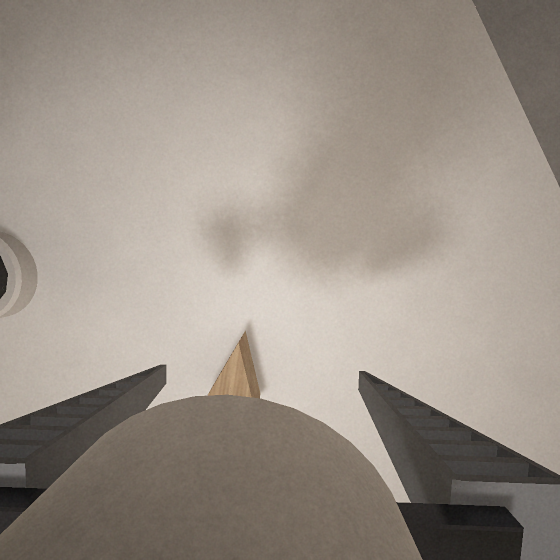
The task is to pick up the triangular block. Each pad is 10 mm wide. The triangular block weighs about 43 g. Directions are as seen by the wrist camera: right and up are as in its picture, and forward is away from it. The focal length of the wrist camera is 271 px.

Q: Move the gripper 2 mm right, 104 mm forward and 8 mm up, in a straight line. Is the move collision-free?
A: Yes.

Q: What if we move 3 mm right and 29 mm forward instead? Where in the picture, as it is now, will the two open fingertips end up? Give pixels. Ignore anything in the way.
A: (189, 358) and (349, 363)

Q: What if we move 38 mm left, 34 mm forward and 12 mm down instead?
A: (130, 373) and (284, 378)

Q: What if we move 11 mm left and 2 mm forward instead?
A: (147, 372) and (337, 379)

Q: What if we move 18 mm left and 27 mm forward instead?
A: (155, 359) and (316, 364)

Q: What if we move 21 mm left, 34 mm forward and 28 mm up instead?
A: (156, 312) and (310, 317)

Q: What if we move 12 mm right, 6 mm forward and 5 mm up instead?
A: (191, 361) and (376, 367)

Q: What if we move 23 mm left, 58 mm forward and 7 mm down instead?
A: (168, 356) and (304, 360)

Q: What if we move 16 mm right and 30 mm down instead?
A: (197, 430) and (389, 437)
